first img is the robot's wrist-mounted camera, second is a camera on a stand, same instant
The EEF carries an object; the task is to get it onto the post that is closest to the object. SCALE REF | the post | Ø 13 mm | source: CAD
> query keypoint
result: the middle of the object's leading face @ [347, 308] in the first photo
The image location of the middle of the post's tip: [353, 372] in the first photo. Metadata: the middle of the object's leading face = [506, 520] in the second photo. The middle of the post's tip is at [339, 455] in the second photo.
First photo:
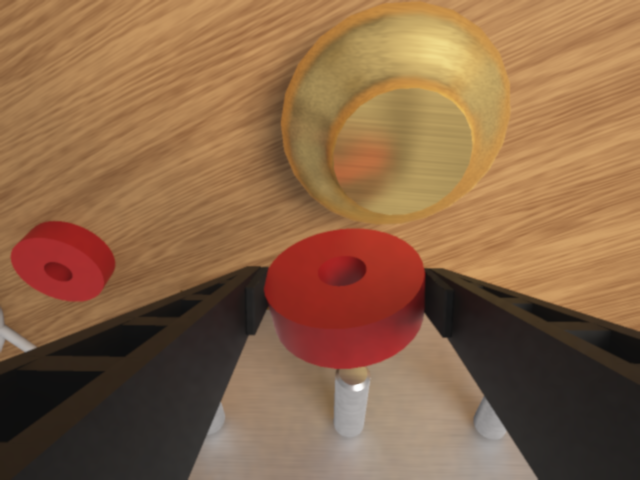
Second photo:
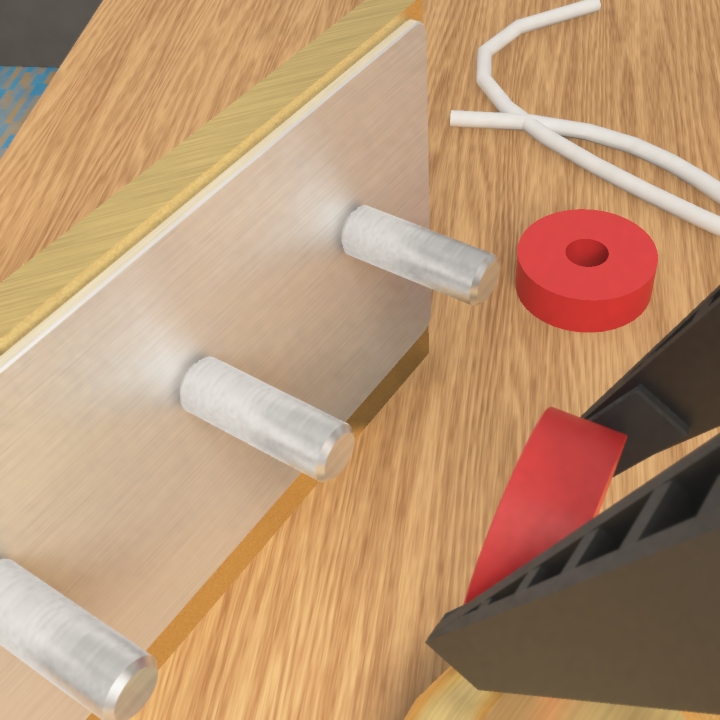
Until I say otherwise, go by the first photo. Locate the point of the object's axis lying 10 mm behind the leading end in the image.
[343, 283]
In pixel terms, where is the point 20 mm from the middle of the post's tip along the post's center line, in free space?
[356, 338]
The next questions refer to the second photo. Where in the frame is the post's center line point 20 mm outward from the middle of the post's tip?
[423, 498]
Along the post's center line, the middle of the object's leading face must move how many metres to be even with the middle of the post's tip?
0.0361 m
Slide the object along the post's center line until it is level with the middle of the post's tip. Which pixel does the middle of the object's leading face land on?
[349, 441]
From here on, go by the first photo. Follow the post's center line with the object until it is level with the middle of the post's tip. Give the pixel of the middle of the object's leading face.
[343, 374]
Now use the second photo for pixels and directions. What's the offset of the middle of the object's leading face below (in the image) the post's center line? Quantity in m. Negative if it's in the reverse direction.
-0.0035
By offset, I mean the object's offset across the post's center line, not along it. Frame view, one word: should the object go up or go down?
down
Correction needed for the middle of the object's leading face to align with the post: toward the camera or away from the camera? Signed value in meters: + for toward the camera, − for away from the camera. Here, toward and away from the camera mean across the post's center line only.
+0.0013
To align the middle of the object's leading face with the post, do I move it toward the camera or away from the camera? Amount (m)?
0.0013 m toward
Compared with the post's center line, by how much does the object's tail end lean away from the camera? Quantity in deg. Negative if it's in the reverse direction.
+9
